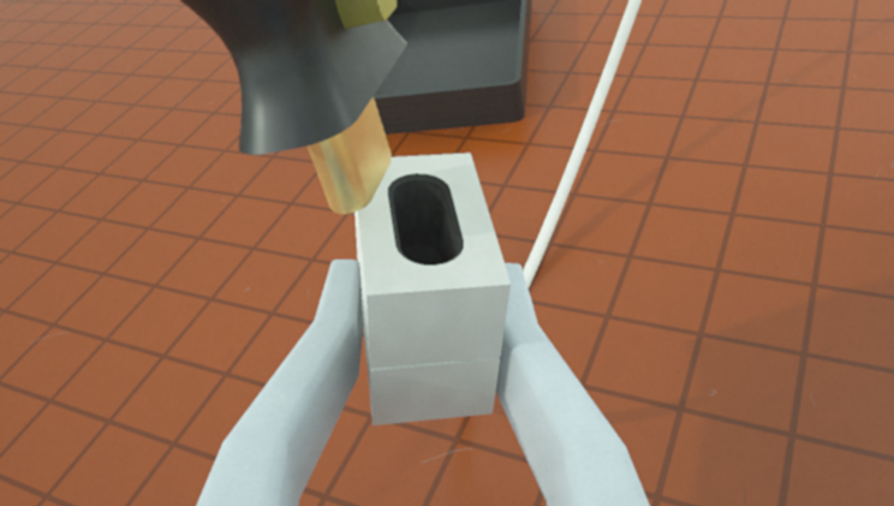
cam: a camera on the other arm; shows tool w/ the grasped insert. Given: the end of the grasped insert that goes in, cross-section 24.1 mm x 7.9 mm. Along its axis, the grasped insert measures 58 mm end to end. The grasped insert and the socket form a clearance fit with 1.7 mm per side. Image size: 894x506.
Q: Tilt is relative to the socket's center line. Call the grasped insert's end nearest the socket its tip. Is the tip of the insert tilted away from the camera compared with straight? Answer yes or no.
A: no
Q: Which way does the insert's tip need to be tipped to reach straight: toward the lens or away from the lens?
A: Away from the lens, by 11°.
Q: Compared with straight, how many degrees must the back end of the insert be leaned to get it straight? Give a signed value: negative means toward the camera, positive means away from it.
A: -11°
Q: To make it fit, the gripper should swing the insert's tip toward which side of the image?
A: Left
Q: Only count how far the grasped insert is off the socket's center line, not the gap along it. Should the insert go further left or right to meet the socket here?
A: right
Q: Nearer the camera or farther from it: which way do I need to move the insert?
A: Nearer the camera.
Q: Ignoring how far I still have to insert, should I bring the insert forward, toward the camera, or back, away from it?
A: I should bring it forward.
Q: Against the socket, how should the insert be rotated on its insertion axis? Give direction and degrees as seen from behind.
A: Anticlockwise 18°
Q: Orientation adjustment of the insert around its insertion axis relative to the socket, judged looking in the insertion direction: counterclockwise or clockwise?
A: counterclockwise
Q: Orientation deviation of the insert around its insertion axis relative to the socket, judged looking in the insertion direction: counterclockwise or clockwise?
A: clockwise
